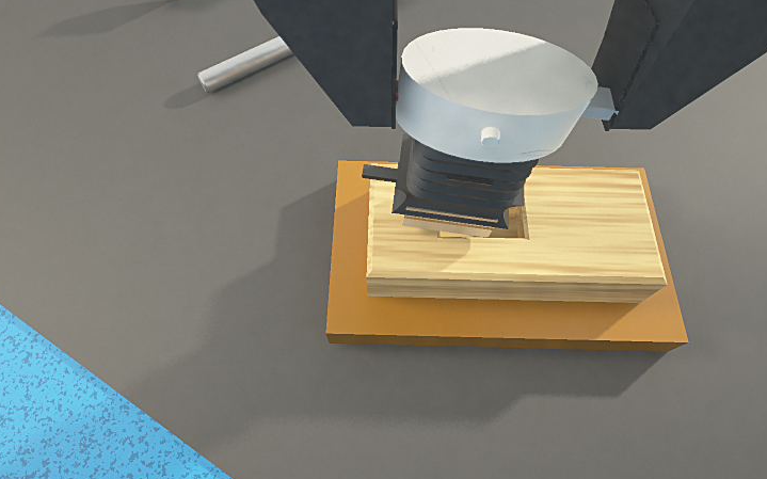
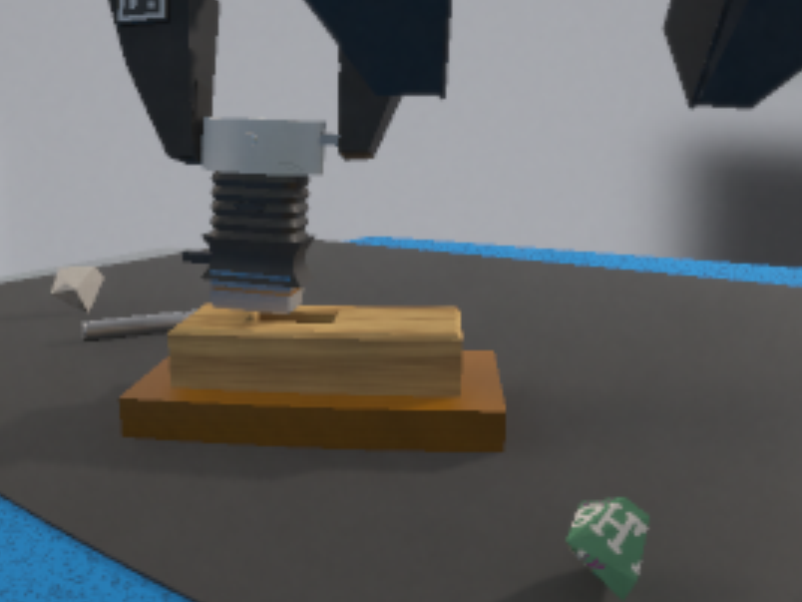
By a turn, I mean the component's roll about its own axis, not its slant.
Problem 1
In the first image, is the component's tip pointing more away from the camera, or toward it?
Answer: Away
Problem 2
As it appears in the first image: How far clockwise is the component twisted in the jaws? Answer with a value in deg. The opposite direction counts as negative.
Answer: 6
